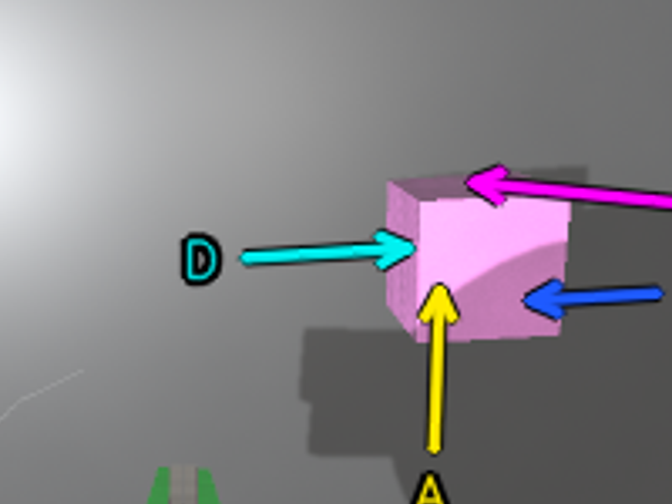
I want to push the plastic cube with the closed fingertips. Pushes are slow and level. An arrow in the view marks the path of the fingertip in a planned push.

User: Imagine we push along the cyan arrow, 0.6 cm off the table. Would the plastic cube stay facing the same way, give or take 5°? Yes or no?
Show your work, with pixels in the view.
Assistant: The push goes from (246, 257) to (407, 248).
In the view, it goes mostly right.
The center of mass is at (469, 253). Projected to the push's height, it's at (456, 244).
The push's line passes through the center of mass.
Pushing right, through the center of mass, slides it with almost no turn.
Answer: Yes
